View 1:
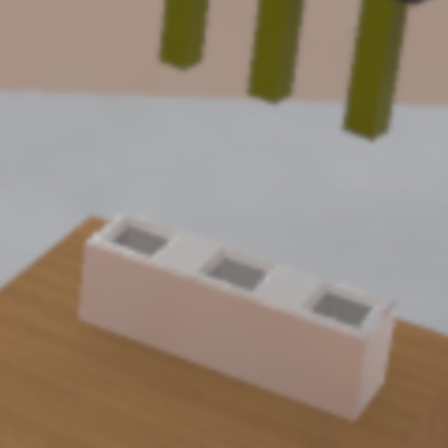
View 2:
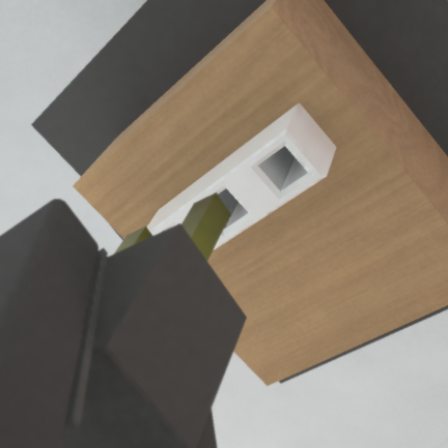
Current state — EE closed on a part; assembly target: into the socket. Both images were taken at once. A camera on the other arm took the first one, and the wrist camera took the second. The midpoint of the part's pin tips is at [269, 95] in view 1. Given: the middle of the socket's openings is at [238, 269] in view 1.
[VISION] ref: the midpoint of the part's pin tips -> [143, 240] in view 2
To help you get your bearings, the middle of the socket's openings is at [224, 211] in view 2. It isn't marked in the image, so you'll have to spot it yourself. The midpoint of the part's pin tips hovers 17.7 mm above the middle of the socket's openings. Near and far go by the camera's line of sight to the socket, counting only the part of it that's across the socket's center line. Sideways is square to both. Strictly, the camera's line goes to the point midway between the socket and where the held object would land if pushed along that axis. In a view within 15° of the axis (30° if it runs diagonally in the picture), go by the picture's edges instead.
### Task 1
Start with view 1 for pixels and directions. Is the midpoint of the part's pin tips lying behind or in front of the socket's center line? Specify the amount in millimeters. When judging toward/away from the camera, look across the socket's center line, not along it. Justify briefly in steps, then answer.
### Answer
View 1: leading end at [269, 95], socket at [238, 269]
View 2: leading end at [143, 240], socket at [224, 211]
Let g be the gap along the axis, d the offset away from view 1's camera, and s the offset to the right in view 1
s ≈ 0.9 mm
In view 1 it looks 19.3 mm out along the axis: 0.87 g + 0.49 d = 19.3
In view 2 it looks -7.9 mm across the axis (right is positive): -1.0 d + 0.05 s = -7.9
Solving: g = 17.7 mm, d = 7.9 mm
=> Behind, 7.9 mm
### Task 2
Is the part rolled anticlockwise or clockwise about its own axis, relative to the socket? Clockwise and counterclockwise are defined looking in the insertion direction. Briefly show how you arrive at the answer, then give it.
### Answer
Across its leading end, its midline runs from [167, 57] to [380, 136]
Matched to the socket, that would run from [157, 63] to [389, 129]
So it's rolled about 10° clockwise
=> Clockwise
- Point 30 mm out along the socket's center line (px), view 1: [271, 16]
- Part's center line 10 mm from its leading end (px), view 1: [280, 11]
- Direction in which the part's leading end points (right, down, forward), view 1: [-0.06, 0.93, 0.37]
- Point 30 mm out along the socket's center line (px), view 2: [161, 328]
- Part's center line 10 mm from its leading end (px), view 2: [116, 281]
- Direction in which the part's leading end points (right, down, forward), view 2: [0.34, -0.58, 0.74]
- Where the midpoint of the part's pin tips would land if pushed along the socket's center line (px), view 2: [183, 181]
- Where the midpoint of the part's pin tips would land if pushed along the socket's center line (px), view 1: [250, 236]
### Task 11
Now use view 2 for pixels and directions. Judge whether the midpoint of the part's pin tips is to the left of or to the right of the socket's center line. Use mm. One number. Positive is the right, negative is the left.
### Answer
-8.0
